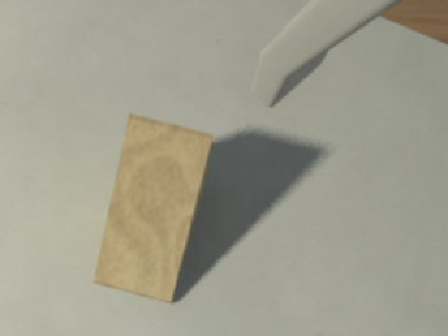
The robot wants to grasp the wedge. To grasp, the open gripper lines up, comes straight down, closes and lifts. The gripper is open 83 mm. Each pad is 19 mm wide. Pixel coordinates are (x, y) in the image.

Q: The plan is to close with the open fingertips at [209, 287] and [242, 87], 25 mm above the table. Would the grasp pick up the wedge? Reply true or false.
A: false
